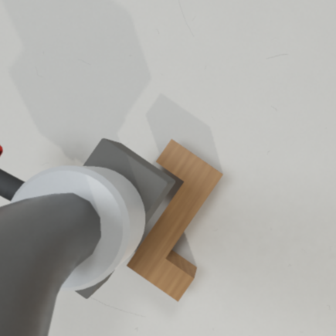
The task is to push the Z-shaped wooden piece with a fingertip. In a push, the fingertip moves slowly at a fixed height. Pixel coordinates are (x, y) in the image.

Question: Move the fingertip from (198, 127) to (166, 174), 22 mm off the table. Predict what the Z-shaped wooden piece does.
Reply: It slides, and turns counterclockwise by about 10° (seen from above).

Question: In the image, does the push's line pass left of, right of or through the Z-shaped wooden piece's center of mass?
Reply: Left of it

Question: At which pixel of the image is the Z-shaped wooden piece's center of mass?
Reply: (177, 217)

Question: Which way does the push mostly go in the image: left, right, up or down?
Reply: down
